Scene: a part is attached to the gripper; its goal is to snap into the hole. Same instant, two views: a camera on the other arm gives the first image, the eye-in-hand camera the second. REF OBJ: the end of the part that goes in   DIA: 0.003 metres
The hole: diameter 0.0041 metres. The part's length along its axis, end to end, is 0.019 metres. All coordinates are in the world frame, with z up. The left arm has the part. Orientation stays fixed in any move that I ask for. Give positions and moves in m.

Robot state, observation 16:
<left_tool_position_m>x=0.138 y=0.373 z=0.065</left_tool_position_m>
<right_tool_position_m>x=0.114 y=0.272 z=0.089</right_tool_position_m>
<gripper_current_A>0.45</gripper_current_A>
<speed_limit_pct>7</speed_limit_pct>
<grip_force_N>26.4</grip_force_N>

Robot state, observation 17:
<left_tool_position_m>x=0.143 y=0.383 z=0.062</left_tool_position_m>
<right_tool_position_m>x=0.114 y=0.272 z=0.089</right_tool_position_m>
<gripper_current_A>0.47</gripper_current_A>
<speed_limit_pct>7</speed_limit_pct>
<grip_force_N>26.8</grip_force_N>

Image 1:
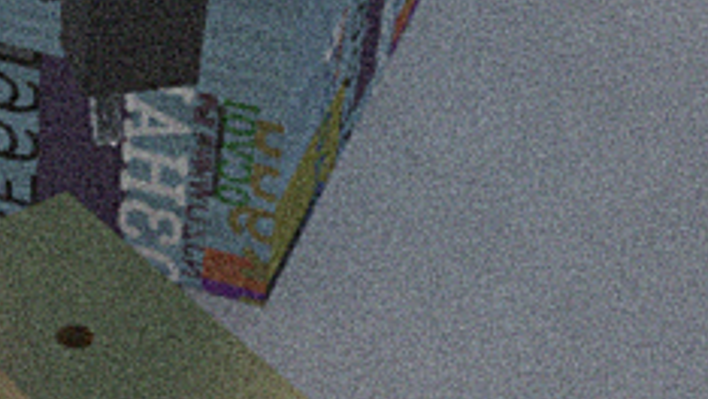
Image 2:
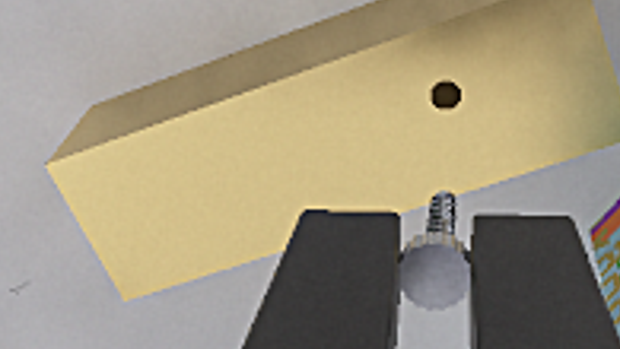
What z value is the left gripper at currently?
0.062 m

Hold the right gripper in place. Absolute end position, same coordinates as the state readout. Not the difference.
x=0.114 y=0.272 z=0.089

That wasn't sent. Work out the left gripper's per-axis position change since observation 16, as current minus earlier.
x=0.005 y=0.010 z=-0.003
